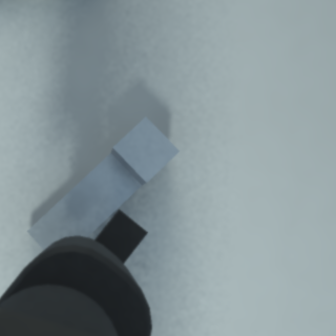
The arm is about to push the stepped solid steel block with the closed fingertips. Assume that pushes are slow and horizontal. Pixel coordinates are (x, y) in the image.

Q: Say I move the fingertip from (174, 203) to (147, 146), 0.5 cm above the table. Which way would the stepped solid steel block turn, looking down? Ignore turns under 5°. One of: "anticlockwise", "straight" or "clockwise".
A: anticlockwise
